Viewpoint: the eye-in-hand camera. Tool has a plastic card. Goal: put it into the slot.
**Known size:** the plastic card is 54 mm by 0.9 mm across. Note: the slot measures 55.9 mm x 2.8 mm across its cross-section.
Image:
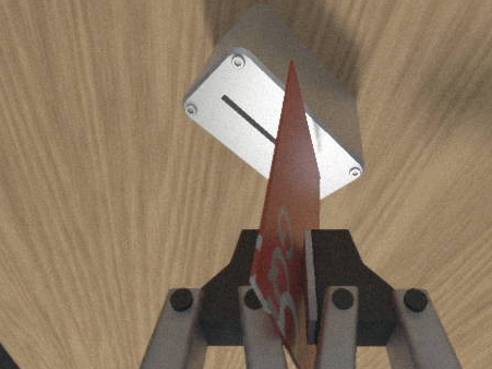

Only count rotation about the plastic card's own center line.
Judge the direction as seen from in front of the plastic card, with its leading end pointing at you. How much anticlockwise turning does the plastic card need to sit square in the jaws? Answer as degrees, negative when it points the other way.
14
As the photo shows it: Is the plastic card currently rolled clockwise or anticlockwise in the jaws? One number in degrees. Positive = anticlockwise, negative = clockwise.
14
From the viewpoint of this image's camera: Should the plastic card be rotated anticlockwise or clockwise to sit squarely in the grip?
clockwise
